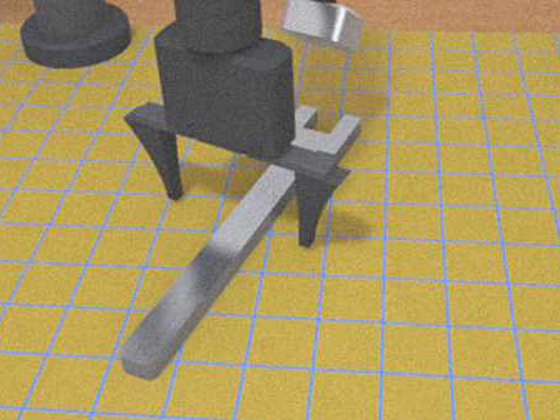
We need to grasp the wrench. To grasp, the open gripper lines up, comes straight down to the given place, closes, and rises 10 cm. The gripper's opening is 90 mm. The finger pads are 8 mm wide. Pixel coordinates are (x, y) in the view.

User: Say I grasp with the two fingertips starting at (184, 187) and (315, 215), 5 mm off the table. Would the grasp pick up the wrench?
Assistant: Yes
